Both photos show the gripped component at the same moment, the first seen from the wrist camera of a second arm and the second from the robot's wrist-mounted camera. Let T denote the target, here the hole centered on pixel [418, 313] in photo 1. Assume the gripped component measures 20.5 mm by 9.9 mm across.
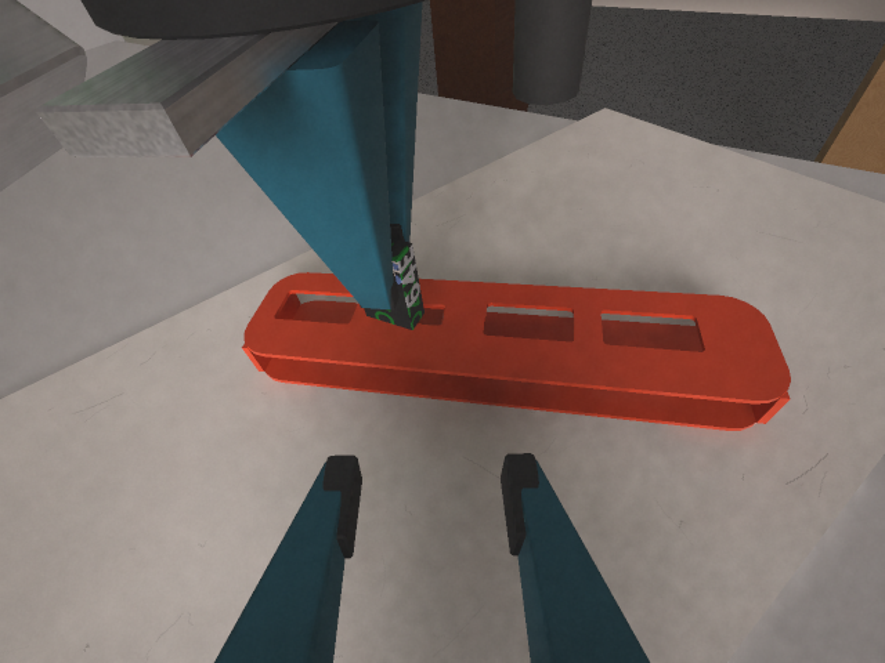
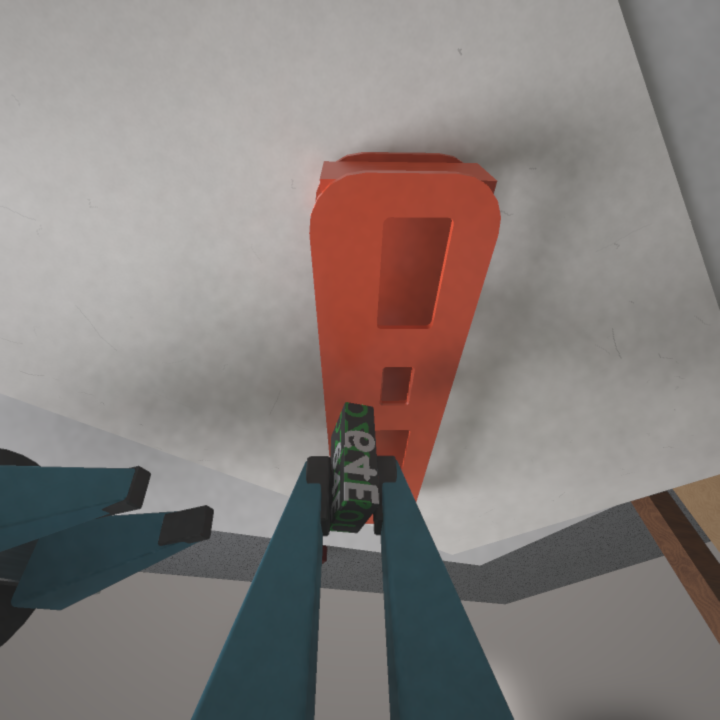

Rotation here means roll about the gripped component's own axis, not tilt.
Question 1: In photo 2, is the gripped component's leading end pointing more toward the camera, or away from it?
Away
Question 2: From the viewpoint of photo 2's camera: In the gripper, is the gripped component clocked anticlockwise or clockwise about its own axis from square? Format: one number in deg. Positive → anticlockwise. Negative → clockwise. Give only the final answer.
-16
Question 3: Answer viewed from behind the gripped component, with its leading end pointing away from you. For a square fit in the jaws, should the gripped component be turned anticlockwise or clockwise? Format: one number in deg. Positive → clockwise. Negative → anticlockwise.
-16
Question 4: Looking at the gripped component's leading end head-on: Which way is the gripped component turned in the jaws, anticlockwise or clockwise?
Anticlockwise
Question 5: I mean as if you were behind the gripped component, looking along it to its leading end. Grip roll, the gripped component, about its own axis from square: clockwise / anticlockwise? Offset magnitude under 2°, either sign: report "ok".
Clockwise
